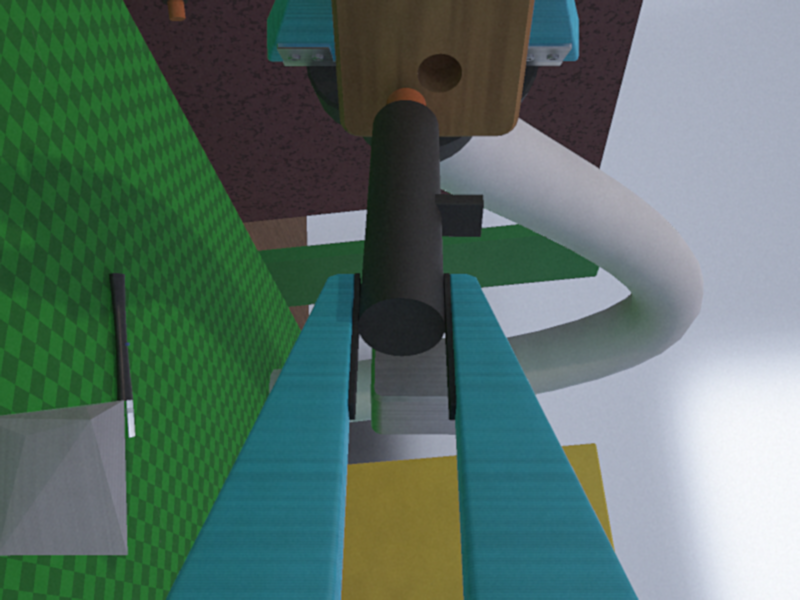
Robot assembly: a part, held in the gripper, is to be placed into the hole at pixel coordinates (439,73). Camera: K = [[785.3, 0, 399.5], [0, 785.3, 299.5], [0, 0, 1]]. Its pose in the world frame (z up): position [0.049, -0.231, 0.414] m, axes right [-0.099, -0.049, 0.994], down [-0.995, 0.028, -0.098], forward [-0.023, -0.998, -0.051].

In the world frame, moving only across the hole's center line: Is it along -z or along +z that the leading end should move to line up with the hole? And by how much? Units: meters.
0.0089 m +z
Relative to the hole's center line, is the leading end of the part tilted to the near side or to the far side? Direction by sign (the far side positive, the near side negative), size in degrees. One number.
4
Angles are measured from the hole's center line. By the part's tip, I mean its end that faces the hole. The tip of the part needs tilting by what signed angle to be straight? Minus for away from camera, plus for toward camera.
+4°
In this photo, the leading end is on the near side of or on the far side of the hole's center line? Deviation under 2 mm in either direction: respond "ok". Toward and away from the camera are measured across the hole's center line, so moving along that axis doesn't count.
far side
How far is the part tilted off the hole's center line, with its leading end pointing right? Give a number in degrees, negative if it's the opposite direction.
1
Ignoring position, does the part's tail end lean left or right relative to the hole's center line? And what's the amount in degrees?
1° left
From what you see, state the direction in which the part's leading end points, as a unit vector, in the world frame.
[0.70, -0.71, 0.05]
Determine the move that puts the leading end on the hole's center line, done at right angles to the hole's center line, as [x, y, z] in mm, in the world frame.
[4.1, 5.1, 8.9]
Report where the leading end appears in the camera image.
(406, 104)
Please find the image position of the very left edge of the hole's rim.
(417, 74)
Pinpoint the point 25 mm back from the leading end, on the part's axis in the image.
(404, 164)
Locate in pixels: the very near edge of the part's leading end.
(405, 88)
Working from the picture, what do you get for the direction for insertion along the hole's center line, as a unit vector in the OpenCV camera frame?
[0.00, -0.76, 0.65]
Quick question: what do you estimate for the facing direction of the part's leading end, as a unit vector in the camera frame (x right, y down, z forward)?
[0.02, -0.72, 0.70]
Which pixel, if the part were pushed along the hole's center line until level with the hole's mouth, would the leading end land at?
(406, 98)
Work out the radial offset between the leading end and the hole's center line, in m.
0.0111
